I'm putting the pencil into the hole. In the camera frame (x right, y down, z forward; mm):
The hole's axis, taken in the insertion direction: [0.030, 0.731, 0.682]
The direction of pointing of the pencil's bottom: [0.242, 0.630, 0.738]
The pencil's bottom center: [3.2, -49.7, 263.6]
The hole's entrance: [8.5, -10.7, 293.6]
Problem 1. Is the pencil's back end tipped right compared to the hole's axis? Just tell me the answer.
No
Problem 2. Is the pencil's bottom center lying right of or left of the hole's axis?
Left
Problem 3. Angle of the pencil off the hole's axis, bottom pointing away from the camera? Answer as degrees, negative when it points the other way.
7
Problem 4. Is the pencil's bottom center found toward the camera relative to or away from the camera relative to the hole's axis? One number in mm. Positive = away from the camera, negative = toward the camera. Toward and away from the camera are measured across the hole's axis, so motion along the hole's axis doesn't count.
5
